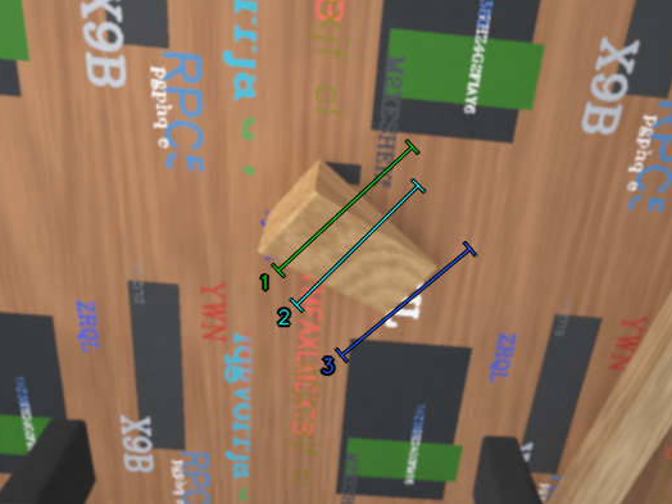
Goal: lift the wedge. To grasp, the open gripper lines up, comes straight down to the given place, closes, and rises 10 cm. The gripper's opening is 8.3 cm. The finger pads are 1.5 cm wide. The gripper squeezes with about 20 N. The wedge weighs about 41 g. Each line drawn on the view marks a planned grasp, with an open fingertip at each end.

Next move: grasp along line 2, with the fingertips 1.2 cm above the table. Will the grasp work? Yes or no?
Yes
